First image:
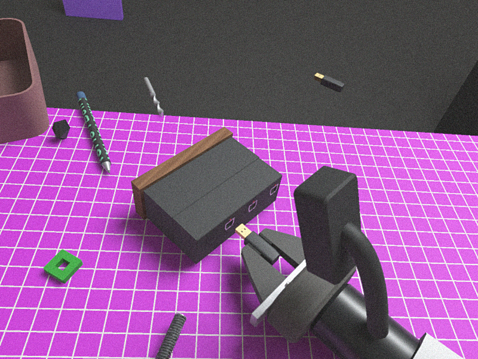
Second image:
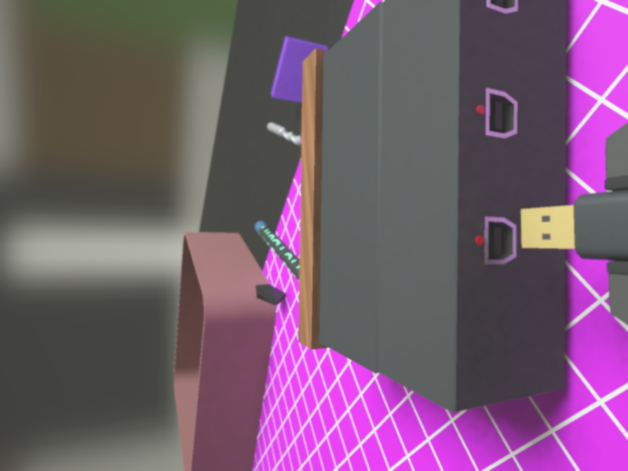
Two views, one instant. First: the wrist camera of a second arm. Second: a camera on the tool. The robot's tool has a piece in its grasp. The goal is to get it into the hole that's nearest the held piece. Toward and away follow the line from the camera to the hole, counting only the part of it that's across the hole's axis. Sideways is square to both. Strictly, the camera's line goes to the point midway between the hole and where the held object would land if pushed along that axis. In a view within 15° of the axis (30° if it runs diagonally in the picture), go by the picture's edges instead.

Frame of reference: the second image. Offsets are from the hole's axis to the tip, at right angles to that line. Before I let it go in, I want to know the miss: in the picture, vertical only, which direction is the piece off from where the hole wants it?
Up
